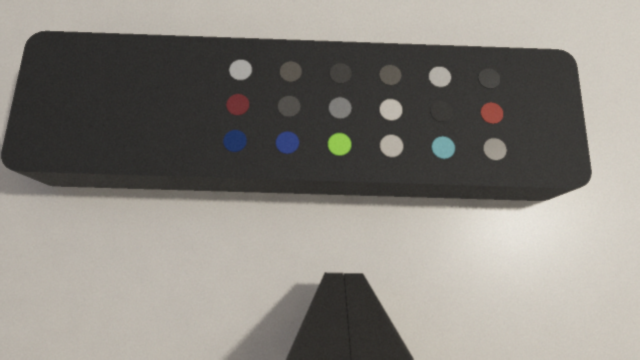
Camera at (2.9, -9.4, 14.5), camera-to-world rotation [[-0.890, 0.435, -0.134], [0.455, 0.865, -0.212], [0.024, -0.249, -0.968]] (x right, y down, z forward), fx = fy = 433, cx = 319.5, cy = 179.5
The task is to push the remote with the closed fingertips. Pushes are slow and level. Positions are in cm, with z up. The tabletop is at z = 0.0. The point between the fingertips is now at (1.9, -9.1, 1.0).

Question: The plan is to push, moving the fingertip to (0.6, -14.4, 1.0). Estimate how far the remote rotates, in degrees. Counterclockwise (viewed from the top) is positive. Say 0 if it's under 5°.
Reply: 0
